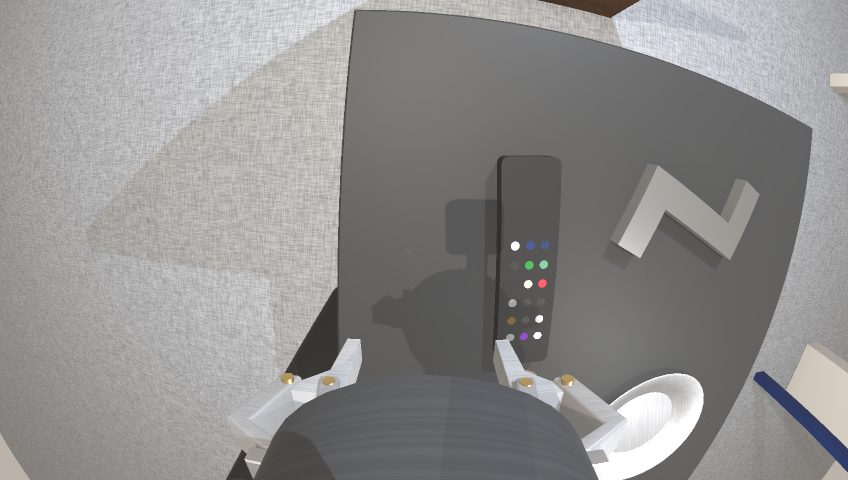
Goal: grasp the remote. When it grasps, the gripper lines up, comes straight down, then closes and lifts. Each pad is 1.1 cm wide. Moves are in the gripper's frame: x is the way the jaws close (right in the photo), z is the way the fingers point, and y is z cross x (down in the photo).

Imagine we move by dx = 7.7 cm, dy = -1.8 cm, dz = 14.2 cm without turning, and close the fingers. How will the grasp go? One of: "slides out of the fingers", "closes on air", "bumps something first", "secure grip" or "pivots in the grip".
secure grip

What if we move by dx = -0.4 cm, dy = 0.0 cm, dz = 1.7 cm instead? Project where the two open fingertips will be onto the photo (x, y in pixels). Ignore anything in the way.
(359, 330) and (480, 331)

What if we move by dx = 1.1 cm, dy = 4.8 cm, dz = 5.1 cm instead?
(399, 372) and (492, 371)

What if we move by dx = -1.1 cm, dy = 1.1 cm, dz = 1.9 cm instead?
(347, 347) and (463, 349)

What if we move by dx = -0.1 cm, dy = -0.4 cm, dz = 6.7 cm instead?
(378, 281) and (474, 282)
